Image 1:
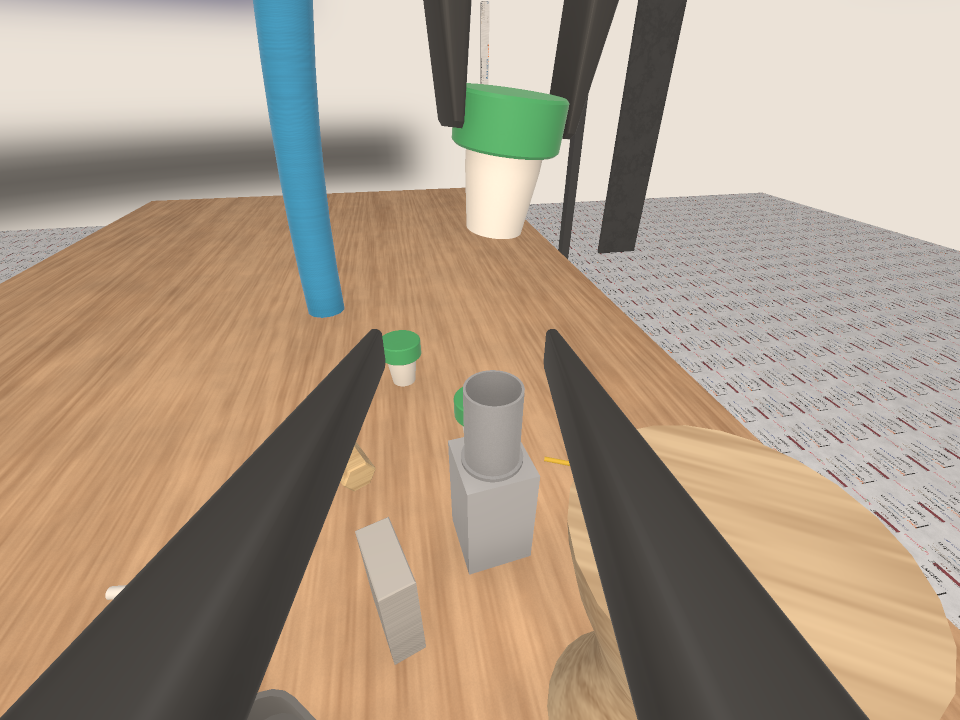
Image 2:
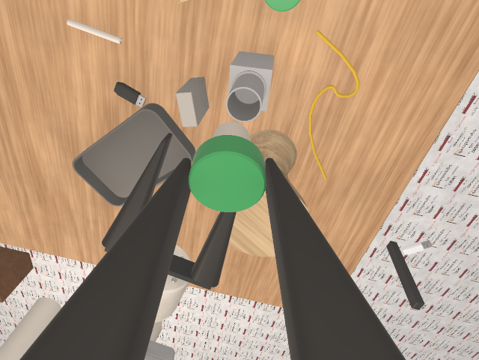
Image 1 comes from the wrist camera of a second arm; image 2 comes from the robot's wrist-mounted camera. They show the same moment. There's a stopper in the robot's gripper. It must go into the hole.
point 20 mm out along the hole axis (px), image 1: (494, 353)
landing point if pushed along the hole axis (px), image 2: (244, 99)
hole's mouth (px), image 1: (493, 388)
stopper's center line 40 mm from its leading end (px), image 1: (509, 113)
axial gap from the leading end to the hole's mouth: 76 mm
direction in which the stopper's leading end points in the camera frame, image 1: [-0.12, 0.80, 0.59]
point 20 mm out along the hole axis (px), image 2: (241, 113)
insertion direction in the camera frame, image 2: [0.12, -0.54, 0.84]
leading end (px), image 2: (231, 137)
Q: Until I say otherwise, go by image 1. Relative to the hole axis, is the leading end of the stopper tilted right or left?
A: left
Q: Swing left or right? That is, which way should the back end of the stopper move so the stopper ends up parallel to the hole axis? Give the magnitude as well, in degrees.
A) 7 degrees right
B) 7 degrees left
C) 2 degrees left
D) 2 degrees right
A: B
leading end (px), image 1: (493, 228)
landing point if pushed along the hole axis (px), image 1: (490, 382)
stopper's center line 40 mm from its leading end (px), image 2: (227, 177)
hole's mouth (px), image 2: (243, 105)
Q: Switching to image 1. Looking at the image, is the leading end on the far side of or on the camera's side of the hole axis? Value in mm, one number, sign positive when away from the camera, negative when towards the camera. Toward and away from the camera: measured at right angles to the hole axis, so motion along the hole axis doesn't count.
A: 5
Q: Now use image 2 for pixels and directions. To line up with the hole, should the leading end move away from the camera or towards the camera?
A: away
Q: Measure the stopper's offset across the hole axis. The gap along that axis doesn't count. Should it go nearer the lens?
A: No
